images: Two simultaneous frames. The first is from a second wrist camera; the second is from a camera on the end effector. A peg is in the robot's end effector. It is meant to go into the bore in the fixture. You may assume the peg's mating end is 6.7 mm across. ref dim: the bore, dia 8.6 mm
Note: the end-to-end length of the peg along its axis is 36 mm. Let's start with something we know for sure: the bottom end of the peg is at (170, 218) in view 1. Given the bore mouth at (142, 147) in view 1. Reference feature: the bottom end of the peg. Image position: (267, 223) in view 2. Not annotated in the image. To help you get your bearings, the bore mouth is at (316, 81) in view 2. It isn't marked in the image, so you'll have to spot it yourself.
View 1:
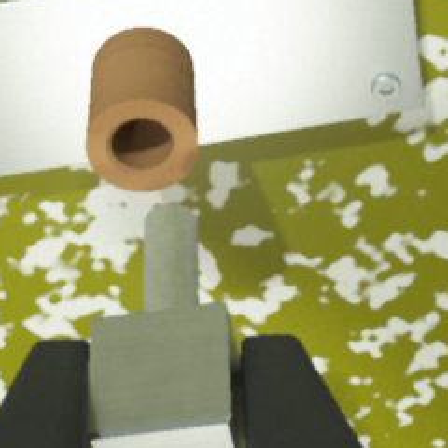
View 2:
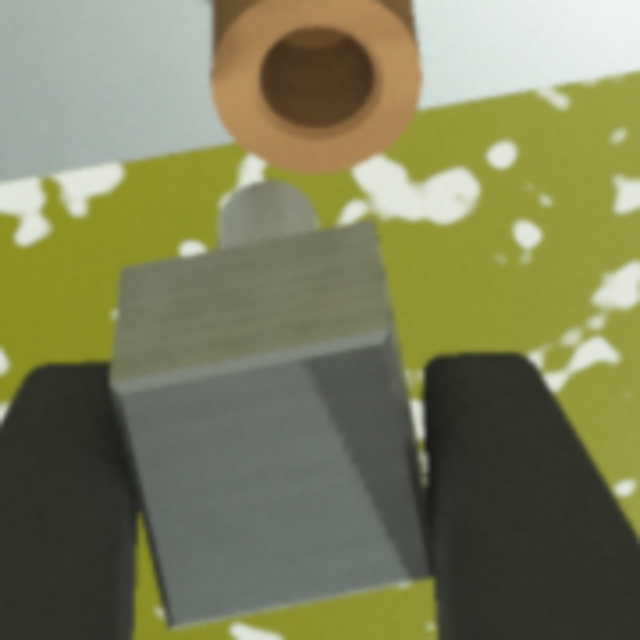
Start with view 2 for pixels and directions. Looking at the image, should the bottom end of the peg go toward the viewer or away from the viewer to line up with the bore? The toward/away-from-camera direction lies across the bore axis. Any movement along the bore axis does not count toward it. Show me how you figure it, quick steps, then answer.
View 2: tip at (267, 223), bore at (316, 81)
View 1: tip at (170, 218), bore at (142, 147)
Let g be the gap along the axis, d the offset away from view 2's camera, and s the offset to the right in view 2
s ≈ -3.8 mm
In view 2 it looks 9.3 mm out along the axis: 0.47 g + 0.88 d + 0.02 s = 9.3
In view 1 it looks 8.9 mm out along the axis: 0.57 g - 0.82 d + 0.04 s = 8.9
Solving: g = 17.6 mm, d = 1.2 mm
=> toward

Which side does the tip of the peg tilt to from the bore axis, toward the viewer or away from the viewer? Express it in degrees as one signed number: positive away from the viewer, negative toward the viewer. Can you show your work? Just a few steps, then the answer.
Tip at (267, 223)
30 mm back along its center line: (275, 431)
If it were straight, that would be at (272, 501)
The difference has a component of 65.9 px toward the viewer
At about 14.58 px/mm, that's 65.9 / 14.58 = 4.5 mm
Its tail end leans asin(4.5 / 30) = 9° that way, so its tip points away from the viewer
=> +9
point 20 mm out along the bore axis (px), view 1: (140, 239)
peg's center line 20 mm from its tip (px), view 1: (171, 346)
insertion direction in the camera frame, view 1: [-0.04, -0.54, 0.84]
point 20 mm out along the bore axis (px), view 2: (324, 225)
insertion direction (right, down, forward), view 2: [-0.05, -0.41, 0.91]
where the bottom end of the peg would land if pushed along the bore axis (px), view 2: (265, 97)
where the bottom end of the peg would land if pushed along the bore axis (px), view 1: (169, 139)
